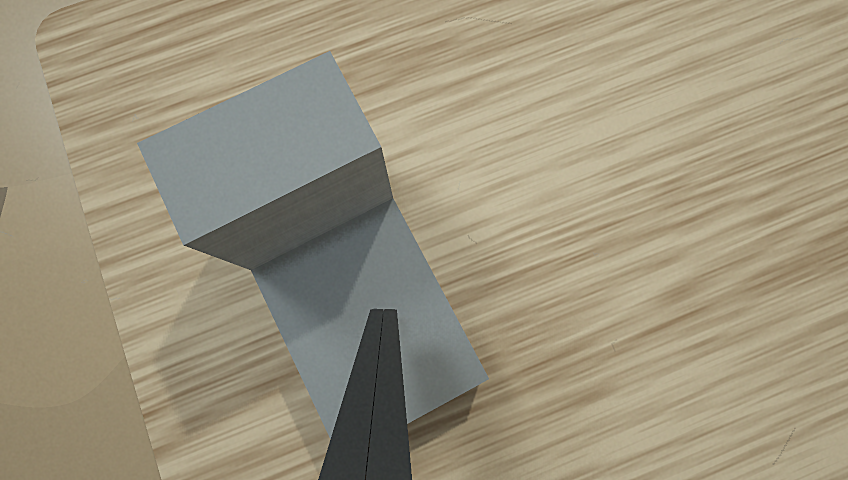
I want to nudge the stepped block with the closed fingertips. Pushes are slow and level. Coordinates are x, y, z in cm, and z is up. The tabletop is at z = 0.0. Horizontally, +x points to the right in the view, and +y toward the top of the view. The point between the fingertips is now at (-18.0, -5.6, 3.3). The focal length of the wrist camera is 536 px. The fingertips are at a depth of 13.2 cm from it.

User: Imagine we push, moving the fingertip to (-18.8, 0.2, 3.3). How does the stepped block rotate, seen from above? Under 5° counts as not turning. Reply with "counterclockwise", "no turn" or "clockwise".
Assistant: counterclockwise

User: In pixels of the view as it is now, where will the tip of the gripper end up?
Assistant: (357, 96)

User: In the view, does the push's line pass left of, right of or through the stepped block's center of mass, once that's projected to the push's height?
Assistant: Right of it

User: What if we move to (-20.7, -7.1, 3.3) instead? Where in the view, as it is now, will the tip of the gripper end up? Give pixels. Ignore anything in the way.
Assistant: (273, 382)

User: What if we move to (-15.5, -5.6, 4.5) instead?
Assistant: (491, 315)

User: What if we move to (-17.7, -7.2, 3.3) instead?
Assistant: (396, 383)
